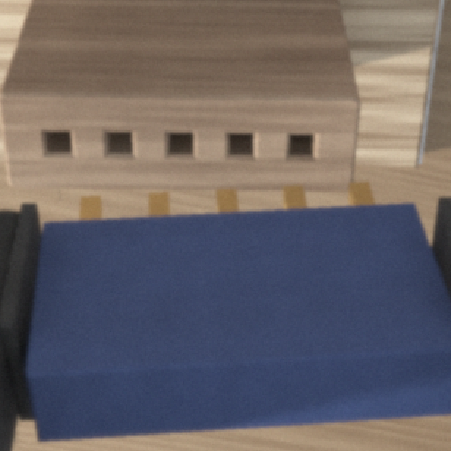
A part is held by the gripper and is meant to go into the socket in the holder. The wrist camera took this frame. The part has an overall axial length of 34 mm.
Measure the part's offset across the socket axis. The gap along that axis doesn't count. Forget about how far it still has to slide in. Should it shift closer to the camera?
No

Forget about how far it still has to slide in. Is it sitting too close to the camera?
Yes

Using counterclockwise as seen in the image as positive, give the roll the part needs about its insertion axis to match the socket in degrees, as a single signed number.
-2

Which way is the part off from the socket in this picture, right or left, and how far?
Right, 6 mm

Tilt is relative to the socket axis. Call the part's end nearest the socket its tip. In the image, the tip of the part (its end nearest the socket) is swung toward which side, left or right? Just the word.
left

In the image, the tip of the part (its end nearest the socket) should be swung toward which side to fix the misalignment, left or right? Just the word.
right

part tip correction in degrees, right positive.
4
